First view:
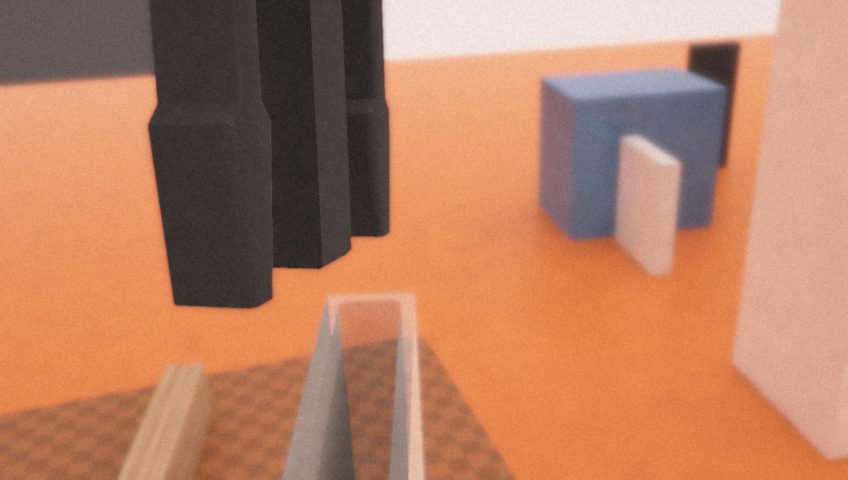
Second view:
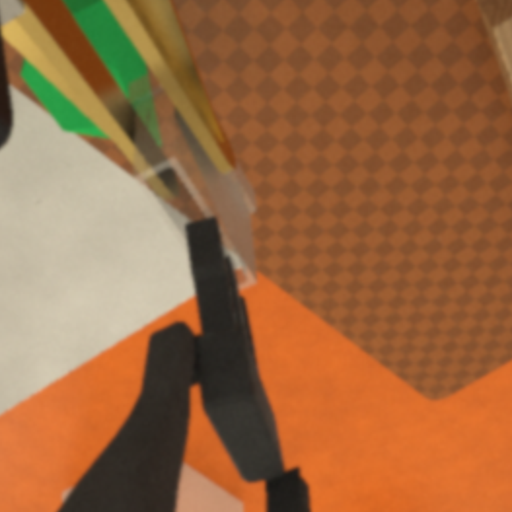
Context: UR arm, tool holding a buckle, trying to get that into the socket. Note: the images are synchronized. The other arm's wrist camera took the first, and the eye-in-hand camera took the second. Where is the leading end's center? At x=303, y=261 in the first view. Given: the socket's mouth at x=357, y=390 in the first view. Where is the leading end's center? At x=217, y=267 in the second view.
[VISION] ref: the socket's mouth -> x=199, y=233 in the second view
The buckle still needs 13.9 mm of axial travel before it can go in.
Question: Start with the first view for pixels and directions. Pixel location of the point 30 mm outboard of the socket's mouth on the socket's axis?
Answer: x=330, y=89
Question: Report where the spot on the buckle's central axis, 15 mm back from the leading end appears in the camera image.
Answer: x=294, y=97
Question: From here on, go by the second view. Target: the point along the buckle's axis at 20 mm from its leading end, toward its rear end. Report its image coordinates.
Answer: x=230, y=341
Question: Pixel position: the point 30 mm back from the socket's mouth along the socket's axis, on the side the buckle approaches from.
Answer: x=202, y=321
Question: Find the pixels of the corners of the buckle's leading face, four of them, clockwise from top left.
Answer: x=183, y=223, x=216, y=215, x=246, y=303, x=219, y=310
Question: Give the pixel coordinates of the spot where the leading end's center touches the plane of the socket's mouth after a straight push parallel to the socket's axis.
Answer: x=215, y=228
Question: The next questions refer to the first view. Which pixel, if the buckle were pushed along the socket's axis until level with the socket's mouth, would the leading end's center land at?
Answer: x=317, y=387
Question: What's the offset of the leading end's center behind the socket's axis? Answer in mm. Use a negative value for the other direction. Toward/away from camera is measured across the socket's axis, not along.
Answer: 1.3
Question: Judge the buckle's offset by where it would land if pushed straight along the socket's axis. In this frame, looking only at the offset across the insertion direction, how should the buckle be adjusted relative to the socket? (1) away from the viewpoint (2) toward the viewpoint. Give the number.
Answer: 2
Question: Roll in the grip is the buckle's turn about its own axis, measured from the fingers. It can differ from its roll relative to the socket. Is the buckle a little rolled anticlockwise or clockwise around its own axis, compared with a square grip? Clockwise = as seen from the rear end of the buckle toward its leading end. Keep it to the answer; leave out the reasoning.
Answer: clockwise
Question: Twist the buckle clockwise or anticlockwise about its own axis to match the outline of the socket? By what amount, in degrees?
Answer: anticlockwise, 14°
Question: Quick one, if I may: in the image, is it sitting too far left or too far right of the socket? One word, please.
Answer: left
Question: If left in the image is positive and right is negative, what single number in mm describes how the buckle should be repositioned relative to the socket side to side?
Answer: -3.9 mm
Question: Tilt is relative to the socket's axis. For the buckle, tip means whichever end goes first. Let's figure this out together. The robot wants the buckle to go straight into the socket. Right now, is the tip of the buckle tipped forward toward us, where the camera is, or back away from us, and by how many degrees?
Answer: Forward toward us, 13 degrees.
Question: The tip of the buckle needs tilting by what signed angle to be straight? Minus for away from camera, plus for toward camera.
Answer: -13°
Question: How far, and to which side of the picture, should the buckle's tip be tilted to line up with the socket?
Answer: 3° to the right
